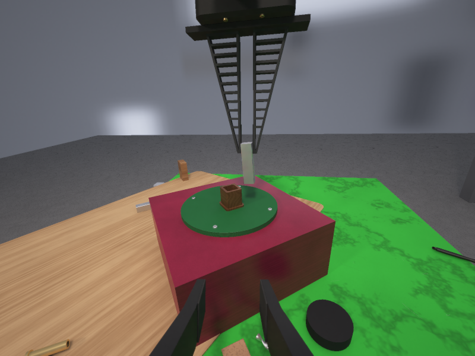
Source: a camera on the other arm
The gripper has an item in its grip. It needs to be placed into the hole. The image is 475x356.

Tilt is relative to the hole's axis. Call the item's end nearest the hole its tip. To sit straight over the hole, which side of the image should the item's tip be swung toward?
Left
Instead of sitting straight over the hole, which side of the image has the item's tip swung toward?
Right
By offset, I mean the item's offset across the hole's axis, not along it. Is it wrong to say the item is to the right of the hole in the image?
No
